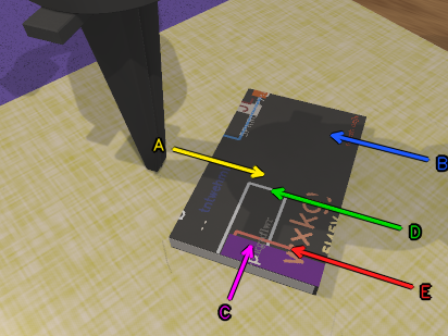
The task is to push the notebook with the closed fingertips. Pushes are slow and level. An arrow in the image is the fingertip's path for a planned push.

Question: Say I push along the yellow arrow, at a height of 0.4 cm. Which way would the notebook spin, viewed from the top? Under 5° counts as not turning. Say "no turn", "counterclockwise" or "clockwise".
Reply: no turn
